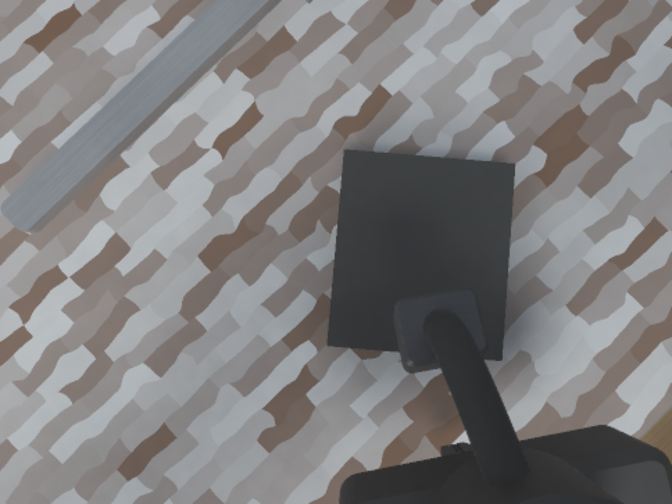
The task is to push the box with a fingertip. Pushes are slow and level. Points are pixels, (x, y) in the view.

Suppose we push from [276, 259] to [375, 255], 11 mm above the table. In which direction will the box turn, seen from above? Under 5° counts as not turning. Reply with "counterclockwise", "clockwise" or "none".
none
